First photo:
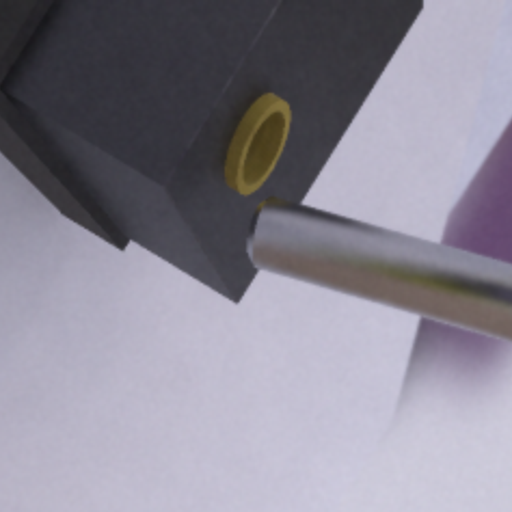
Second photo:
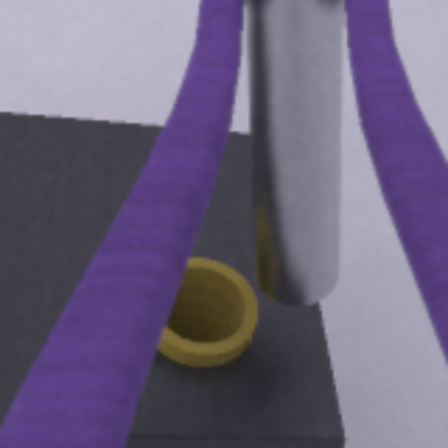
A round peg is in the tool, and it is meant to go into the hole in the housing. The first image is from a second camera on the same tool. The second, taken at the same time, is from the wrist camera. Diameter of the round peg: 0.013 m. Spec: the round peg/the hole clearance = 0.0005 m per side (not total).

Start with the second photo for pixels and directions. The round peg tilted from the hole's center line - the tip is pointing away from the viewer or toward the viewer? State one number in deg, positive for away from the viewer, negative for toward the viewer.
+6

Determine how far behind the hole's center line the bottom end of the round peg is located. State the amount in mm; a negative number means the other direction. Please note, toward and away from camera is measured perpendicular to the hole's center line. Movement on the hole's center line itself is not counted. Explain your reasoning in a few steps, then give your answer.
The second photo: tip at (297, 276), hole at (201, 303)
The first photo: tip at (257, 230), hole at (264, 149)
Let g be the gap along the axis, d the offset away from the second photo's camera, and s the offset to the right in the second photo
s ≈ 13.0 mm
In the second photo it looks 7.4 mm out along the axis: 0.67 g + 0.74 d - 0.04 s = 7.4
In the first photo it looks 5.0 mm out along the axis: 0.94 g + 0.28 d - 0.22 s = 5.0
Solving: g = 7.1 mm, d = 4.3 mm
Final answer: +4.3

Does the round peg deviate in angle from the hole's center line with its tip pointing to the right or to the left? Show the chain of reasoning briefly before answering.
Tip at (297, 276)
50 mm back along its center line: (294, 15)
If it were straight, that would be at (383, 9)
The difference has a component of 83.4 px to the left
At about 7.47 px/mm, that's 83.4 / 7.47 = 11.2 mm
Its tail end leans asin(11.2 / 50) = 13° that way, so its tip points to the right
Final answer: right
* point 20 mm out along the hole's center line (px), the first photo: (356, 204)
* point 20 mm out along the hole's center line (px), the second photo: (228, 206)
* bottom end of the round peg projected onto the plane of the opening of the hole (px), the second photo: (287, 309)
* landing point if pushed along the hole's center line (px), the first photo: (224, 210)

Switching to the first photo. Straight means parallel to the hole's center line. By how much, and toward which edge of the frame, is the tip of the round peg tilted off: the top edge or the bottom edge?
14° toward the bottom edge

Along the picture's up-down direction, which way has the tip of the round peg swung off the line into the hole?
Downward
